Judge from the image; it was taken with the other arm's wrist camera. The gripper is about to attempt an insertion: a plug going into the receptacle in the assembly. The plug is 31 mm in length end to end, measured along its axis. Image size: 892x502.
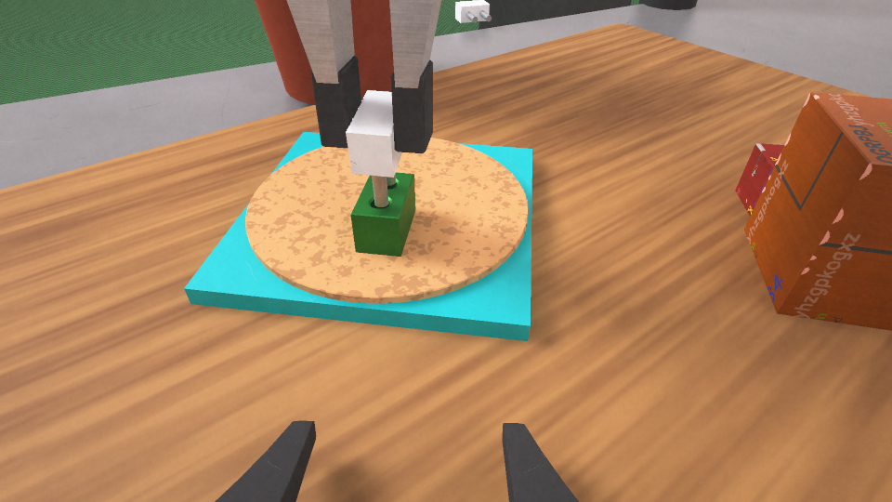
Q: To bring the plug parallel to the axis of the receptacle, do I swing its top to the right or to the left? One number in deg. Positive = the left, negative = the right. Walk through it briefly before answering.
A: Tip at (385, 191)
30 mm back along its center line: (378, 113)
If it were straight, that would be at (379, 108)
The difference has a component of 1.4 px to the left
At about 3.32 px/mm, that's 1.4 / 3.32 = 0.4 mm
Its top leans asin(0.4 / 30) = 1° that way, so its tip points to the right
Final answer: -1
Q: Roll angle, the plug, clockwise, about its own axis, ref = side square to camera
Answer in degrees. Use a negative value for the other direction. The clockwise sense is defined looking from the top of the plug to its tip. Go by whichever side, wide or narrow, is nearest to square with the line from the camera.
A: 16
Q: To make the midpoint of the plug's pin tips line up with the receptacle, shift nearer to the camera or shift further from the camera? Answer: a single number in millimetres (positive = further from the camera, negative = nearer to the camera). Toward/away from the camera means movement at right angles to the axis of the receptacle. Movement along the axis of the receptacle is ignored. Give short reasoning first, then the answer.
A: Tip at (385, 191), receptacle at (384, 192)
Gap along the axis ≈ 2.5 mm
Pushed straight in, it lands at (386, 197)
Its miss has a component of 5.7 px nearer to the camera
Scale that way ≈ 1.59 px/mm
Offset = 5.7 / 1.59 = 3.6 mm
Final answer: 3.6
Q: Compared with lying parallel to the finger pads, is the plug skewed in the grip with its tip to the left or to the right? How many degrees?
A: left, 1 degree
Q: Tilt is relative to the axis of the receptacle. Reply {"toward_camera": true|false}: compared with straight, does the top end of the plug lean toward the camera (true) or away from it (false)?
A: {"toward_camera": true}
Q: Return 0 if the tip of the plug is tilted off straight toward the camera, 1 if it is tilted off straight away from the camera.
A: 1
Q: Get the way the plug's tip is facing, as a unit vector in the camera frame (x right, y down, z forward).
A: [-0.01, 0.71, 0.70]
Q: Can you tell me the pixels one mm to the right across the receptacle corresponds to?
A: 2.9
